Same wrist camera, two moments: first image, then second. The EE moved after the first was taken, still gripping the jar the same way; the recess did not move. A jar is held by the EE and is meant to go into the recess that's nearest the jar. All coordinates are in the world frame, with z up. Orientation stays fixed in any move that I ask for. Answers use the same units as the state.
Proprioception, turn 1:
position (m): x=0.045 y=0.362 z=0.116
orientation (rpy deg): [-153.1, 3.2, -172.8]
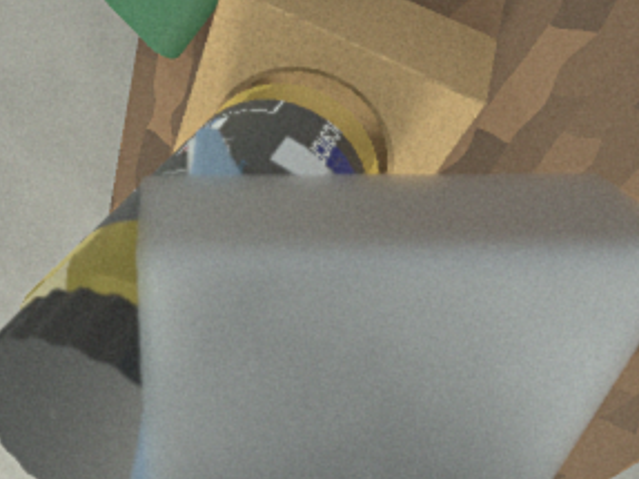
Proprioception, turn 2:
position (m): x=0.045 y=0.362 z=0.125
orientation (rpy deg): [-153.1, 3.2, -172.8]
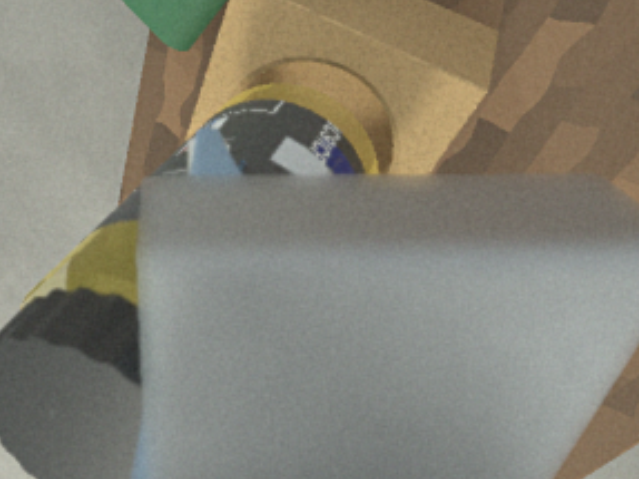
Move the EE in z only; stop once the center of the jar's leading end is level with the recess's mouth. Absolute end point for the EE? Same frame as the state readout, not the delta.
x=0.045 y=0.362 z=0.107

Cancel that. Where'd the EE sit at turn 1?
x=0.045 y=0.362 z=0.116
